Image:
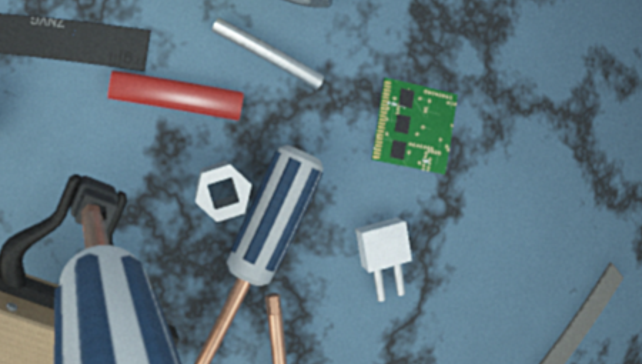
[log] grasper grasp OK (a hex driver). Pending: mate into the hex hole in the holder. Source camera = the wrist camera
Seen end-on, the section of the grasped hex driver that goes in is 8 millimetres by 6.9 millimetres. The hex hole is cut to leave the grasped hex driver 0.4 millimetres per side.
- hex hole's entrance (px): (96, 214)
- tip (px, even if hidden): (91, 212)
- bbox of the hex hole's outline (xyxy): [85, 204, 106, 224]
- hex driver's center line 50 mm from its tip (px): (99, 262)
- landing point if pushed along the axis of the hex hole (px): (91, 212)
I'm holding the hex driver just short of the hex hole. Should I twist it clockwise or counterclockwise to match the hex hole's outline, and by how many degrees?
Clockwise, 10 degrees.
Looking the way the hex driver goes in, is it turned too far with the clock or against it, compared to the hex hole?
Against it
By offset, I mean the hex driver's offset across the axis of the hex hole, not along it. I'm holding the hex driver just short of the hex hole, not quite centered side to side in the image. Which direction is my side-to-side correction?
Rightward.
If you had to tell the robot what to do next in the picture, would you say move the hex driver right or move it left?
I'd say move it right.
